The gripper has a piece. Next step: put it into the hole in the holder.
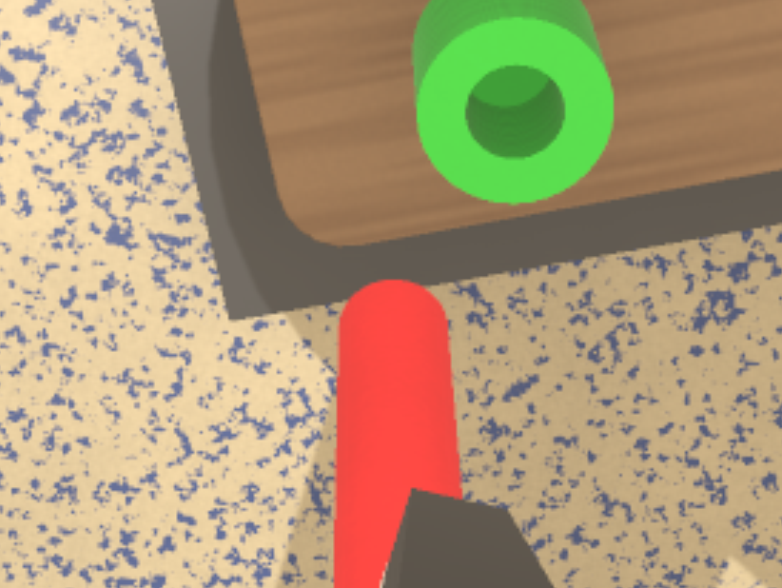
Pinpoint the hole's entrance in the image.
[515, 112]
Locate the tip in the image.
[393, 329]
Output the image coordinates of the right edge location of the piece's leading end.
[447, 323]
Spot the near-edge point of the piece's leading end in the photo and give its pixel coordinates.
[387, 280]
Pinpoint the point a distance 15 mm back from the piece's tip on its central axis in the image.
[395, 413]
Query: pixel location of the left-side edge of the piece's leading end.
[338, 335]
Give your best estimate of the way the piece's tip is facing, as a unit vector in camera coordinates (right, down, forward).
[0.00, -0.41, 0.91]
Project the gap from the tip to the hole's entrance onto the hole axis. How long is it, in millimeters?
29.5 mm
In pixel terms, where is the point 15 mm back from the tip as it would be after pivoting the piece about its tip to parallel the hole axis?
[396, 412]
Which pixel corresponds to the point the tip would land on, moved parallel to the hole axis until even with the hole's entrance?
[389, 197]
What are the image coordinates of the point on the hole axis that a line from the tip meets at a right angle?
[538, 234]
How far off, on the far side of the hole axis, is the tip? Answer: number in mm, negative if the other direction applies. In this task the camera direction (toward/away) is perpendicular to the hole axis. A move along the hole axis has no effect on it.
7.3
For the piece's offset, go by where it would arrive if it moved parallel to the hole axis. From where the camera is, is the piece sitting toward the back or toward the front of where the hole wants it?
back
